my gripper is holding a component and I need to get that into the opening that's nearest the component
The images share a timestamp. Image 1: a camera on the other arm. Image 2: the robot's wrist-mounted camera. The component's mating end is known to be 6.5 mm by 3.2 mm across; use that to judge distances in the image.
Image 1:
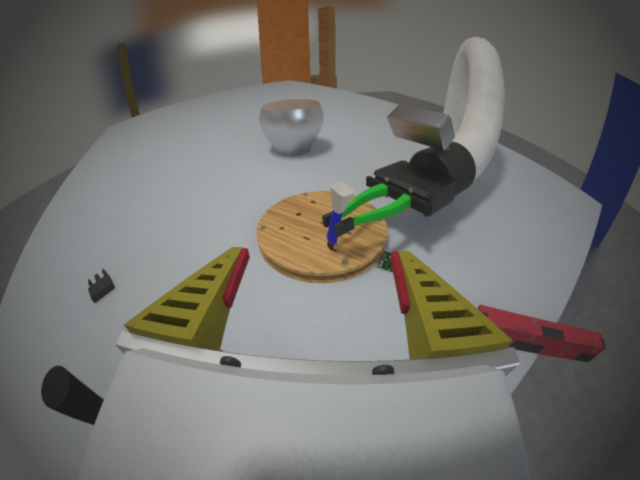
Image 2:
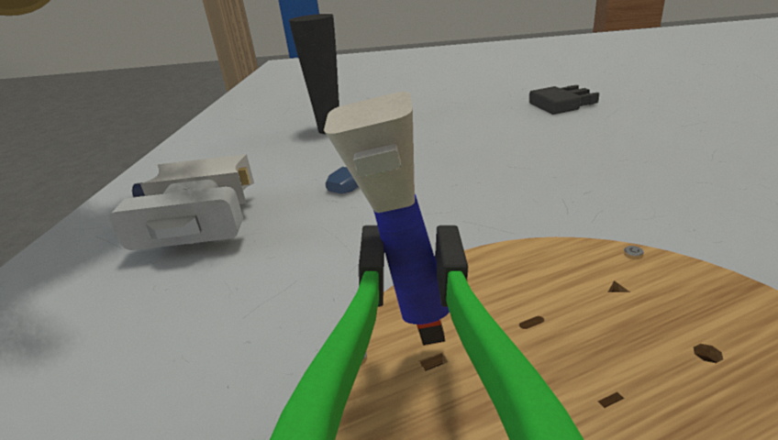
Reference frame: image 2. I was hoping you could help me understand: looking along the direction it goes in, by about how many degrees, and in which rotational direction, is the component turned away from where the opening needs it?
22° clockwise

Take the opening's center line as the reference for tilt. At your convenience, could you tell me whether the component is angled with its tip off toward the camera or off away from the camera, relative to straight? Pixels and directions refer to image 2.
Away

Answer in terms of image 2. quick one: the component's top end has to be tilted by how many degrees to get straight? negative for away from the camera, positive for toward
-4°

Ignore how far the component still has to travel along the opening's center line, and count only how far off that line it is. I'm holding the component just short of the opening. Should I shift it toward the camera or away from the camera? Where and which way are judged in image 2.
I should shift it toward the camera.

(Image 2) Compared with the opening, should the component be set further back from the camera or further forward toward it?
Further forward

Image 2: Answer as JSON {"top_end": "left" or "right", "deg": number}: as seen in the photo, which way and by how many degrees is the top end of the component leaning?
{"top_end": "left", "deg": 8}
